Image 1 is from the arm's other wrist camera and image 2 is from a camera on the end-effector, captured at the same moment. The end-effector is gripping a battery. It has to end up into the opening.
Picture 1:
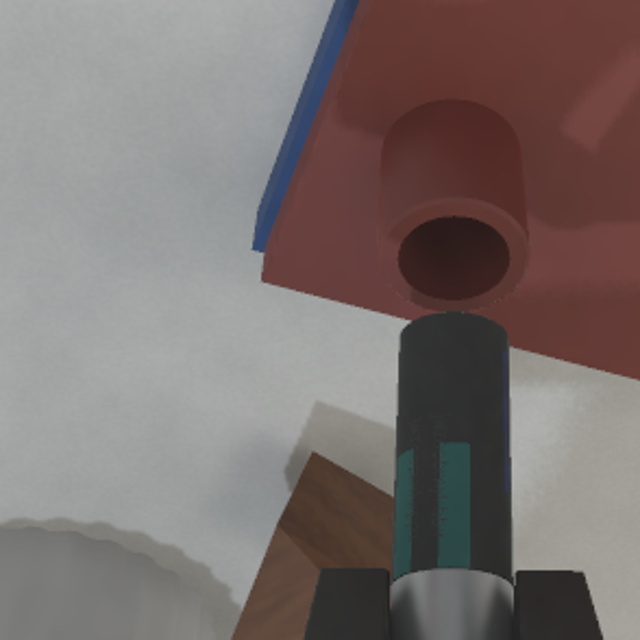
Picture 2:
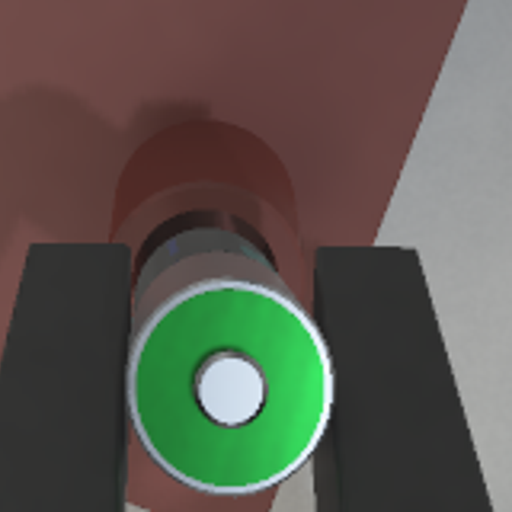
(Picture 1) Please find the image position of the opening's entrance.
[453, 259]
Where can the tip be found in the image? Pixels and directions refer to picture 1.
[453, 336]
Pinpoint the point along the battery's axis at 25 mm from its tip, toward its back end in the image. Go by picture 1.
[451, 591]
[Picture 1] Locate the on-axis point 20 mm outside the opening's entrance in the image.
[458, 408]
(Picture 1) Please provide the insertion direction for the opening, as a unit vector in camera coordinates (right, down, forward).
[-0.01, -0.64, 0.76]
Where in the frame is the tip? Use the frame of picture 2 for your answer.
[207, 303]
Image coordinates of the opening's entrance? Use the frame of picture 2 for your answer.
[205, 281]
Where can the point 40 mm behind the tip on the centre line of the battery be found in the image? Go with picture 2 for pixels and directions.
[227, 376]
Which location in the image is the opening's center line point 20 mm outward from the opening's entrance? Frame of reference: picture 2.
[206, 391]
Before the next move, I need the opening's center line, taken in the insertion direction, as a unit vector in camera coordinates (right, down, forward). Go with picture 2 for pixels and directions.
[0.00, -0.09, 1.00]
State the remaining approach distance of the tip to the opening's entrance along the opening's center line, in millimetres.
9.1 mm
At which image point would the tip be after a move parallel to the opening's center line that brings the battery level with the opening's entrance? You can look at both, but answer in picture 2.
[207, 258]
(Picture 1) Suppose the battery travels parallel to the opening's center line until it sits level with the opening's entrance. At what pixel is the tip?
[452, 272]
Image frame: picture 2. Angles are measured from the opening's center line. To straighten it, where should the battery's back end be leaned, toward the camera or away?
It should be leaned away from the camera.
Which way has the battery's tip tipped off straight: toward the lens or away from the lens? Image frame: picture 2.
Away from the lens, by 16°.
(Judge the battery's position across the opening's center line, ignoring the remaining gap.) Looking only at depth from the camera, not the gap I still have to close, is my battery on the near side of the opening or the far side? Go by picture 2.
It's on the near side.
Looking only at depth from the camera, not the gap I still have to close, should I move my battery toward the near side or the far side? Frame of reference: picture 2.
Toward the far side.
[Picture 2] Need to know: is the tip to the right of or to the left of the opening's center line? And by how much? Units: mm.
Right, 0.2 mm
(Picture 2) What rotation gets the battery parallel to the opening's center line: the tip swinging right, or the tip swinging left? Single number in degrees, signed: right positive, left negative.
1
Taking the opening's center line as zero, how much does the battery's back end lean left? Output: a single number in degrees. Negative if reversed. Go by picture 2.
-1
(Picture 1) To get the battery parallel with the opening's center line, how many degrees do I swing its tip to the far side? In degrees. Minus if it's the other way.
16
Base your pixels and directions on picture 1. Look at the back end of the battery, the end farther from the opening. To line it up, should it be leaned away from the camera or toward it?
Toward it
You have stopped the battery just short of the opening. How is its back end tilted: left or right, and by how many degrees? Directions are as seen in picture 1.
Left, 2°
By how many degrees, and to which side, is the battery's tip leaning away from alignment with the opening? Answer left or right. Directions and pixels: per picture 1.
2 degrees, right
